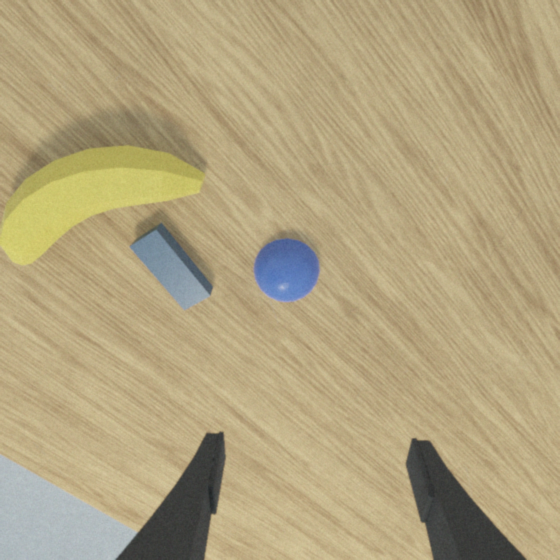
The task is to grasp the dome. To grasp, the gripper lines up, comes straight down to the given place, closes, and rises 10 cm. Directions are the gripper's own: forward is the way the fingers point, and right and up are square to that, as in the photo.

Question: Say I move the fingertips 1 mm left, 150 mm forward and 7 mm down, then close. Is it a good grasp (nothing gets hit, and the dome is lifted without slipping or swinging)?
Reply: No.
